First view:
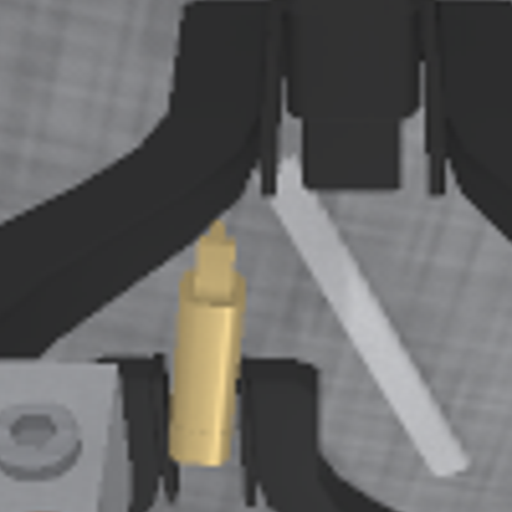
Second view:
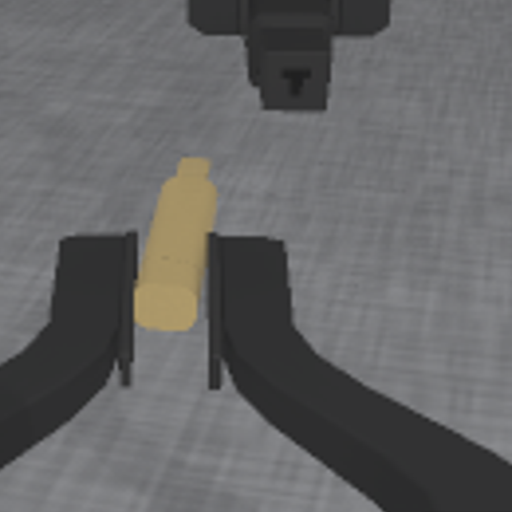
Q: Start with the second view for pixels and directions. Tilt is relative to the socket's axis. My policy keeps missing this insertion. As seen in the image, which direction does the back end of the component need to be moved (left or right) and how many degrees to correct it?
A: Right, 6 degrees
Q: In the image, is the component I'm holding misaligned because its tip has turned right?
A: Yes
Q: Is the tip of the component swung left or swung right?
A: It's swung right.
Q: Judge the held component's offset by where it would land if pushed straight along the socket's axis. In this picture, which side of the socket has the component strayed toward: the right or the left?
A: It has strayed toward the left.
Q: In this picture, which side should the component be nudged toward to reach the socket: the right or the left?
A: It should be nudged toward the right.
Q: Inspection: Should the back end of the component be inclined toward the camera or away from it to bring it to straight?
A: The back end should be inclined 3° away from the camera.
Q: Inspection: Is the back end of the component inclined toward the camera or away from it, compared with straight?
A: The back end is inclined 3° toward the camera.
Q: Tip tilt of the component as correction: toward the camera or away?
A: As correction, the tip should be tilted 3° toward the camera.
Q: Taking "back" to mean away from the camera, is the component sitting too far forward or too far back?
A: too far back
